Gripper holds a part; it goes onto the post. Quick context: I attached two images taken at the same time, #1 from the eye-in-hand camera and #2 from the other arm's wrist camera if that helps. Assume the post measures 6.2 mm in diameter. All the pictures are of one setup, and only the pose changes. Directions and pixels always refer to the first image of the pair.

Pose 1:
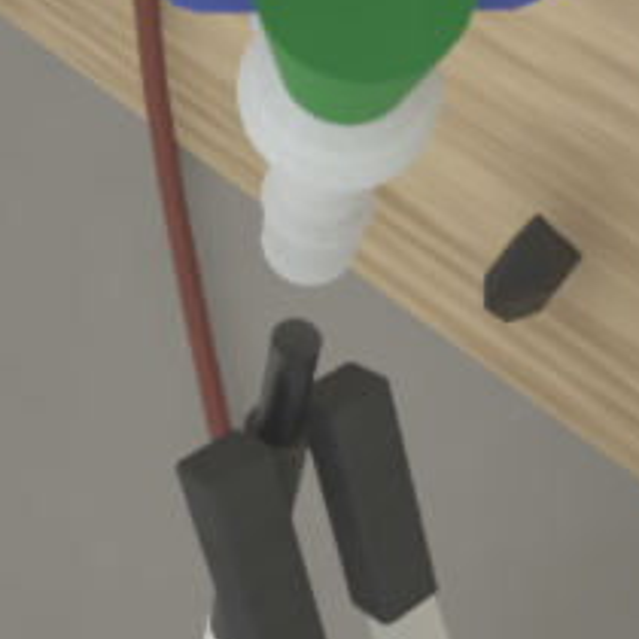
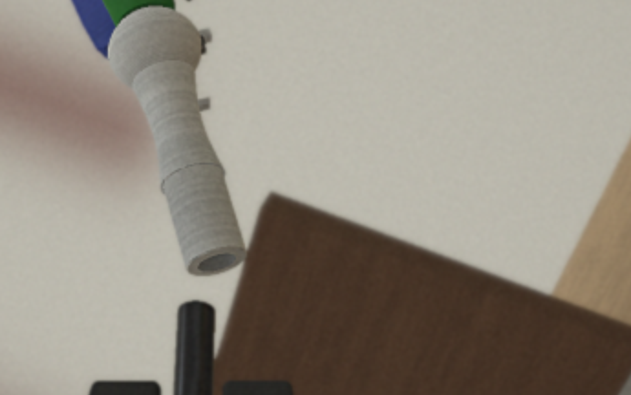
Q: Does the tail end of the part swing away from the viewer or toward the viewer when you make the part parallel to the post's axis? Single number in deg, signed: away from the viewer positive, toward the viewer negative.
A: 22
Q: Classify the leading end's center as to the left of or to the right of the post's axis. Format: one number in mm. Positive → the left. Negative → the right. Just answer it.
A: 1
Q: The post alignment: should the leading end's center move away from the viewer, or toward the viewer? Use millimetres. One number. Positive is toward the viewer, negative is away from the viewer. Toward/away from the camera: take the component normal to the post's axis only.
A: 5
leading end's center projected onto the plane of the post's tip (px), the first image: [296, 306]

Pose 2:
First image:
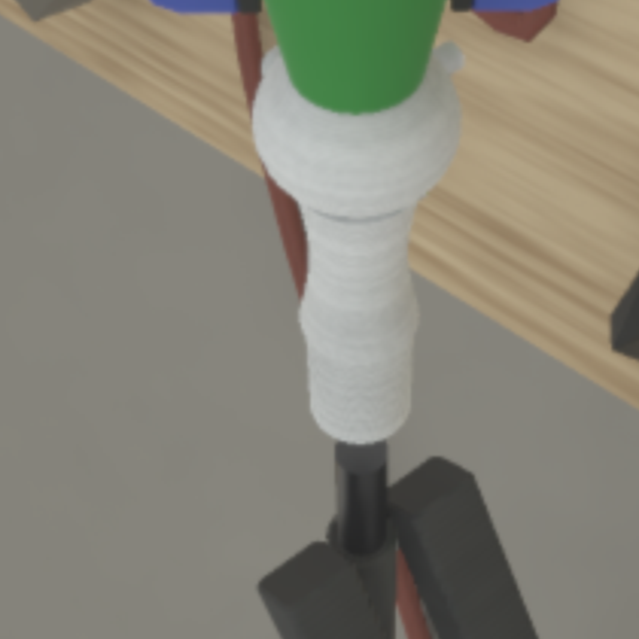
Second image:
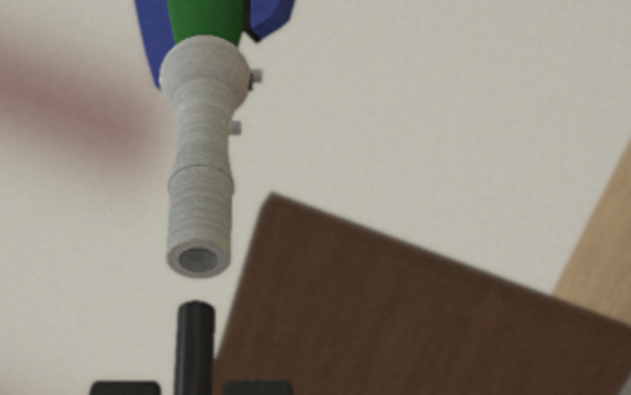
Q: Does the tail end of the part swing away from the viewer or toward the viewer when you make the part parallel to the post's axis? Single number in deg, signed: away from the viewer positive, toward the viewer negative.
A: 0
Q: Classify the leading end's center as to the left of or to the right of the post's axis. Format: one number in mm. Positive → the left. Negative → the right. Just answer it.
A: 0
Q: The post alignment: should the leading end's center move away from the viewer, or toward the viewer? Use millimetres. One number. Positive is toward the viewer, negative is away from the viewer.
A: 0
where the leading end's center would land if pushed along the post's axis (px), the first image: [361, 450]

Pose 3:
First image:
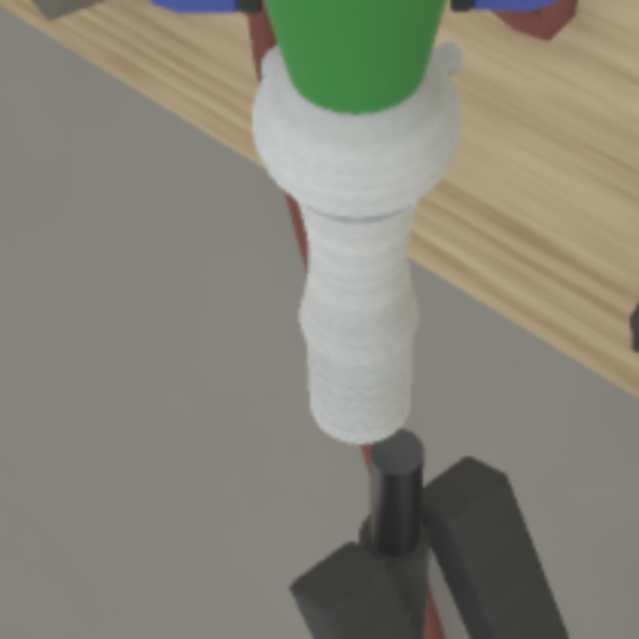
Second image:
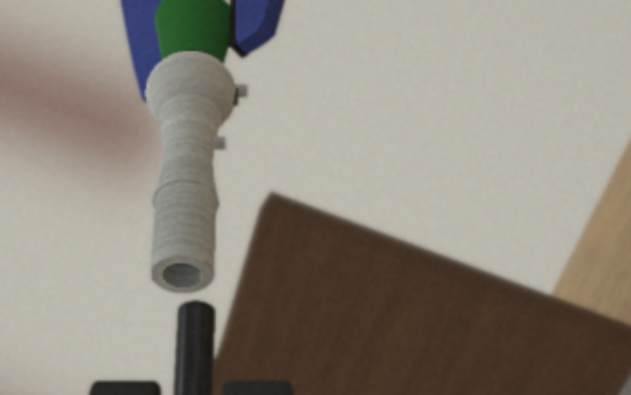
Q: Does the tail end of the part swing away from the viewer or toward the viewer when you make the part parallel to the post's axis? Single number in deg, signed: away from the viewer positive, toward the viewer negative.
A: 0
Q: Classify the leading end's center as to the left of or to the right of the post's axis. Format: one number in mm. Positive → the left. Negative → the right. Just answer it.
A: 4
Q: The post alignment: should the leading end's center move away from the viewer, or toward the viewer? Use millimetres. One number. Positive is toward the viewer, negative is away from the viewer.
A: 1
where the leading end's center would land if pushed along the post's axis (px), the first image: [361, 447]
